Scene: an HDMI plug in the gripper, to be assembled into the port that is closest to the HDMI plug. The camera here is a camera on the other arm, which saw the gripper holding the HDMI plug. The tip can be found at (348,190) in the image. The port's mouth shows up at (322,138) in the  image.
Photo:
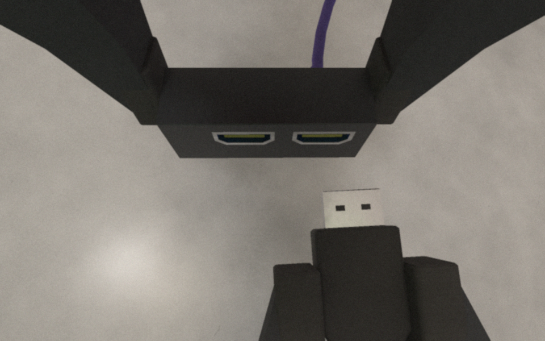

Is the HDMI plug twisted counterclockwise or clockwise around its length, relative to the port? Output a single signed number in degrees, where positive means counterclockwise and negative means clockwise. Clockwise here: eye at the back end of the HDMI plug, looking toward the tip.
0.4

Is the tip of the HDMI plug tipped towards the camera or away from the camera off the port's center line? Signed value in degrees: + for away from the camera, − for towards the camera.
-12.3

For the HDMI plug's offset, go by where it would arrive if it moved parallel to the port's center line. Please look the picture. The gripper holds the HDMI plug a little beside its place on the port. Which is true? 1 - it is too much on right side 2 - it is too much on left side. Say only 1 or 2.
1

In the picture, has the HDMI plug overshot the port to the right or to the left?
It has overshot to the right.

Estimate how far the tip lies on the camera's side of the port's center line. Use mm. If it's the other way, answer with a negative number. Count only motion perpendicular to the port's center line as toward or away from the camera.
1.9

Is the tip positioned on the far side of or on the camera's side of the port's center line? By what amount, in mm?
Camera's side, 1.9 mm
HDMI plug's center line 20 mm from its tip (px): (357,274)
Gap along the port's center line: 16.5 mm
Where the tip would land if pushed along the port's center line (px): (342,132)
